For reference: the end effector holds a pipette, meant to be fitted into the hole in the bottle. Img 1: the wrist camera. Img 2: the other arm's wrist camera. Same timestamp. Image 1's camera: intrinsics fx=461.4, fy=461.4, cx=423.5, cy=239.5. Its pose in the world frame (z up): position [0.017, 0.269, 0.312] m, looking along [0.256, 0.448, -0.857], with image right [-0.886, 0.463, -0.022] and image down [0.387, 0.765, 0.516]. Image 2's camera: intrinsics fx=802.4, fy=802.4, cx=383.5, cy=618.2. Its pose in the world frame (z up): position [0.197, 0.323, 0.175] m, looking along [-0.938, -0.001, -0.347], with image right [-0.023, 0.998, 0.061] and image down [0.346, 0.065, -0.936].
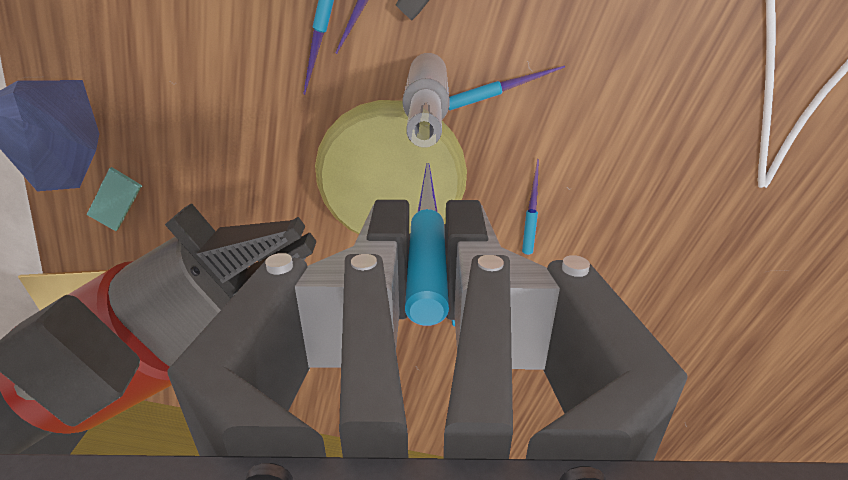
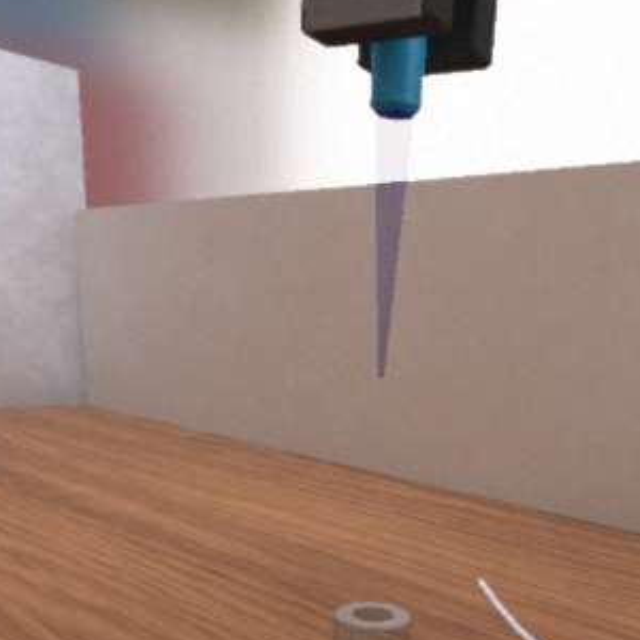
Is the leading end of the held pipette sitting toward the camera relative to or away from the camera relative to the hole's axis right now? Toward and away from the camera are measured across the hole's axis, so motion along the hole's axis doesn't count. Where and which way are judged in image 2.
away
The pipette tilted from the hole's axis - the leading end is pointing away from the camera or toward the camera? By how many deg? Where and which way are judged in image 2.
1° toward
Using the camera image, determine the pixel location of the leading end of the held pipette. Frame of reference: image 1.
(427, 164)
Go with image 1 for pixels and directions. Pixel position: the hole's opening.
(424, 130)
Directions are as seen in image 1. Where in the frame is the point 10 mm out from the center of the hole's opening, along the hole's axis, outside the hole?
(423, 138)
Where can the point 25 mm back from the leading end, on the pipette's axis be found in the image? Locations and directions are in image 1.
(427, 195)
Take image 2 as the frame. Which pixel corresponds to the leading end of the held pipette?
(380, 376)
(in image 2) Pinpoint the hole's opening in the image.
(373, 614)
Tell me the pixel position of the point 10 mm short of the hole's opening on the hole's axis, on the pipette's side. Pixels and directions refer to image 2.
(376, 565)
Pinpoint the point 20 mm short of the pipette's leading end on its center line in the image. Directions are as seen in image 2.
(387, 256)
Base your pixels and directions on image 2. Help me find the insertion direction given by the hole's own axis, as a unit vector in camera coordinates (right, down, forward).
[-0.06, 0.94, 0.35]
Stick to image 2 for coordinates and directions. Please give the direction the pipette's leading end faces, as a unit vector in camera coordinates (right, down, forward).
[-0.06, 0.94, 0.33]
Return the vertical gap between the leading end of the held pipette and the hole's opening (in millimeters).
44.5
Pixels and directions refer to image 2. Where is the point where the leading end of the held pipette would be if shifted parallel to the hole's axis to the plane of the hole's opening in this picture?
(367, 608)
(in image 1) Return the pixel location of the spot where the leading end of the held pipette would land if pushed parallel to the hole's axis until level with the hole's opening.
(429, 124)
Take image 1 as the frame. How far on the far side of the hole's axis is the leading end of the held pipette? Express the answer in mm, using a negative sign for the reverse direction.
-2.7
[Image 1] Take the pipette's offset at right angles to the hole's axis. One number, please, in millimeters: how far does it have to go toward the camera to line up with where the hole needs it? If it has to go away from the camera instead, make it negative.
-2.7 mm
